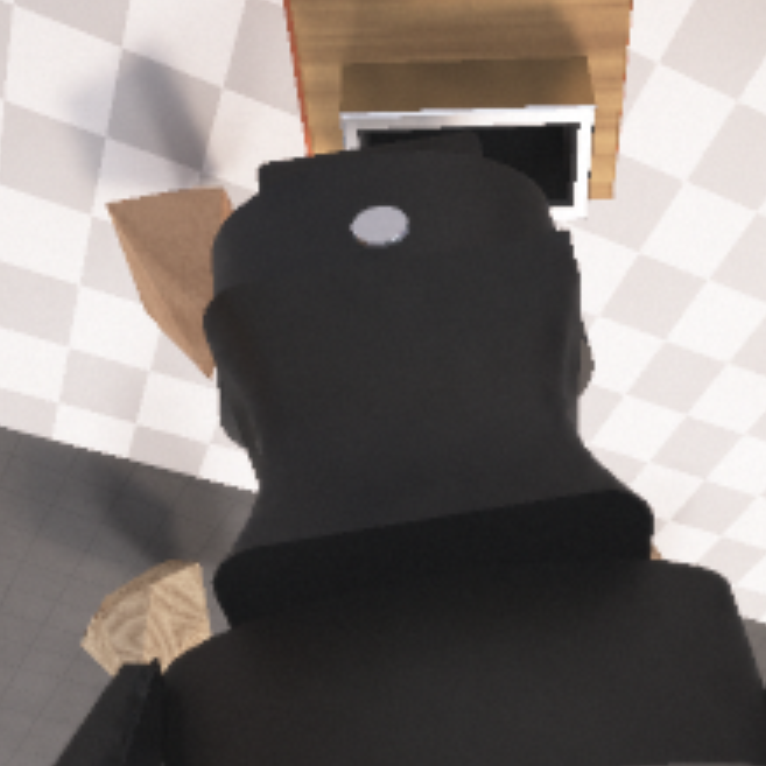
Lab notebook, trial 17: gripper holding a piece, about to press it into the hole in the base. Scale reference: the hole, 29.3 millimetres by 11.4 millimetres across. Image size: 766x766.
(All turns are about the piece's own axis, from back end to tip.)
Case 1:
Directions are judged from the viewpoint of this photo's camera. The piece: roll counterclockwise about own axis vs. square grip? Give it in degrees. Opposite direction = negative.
3
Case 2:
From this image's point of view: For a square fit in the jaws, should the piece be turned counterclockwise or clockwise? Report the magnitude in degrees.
3° clockwise
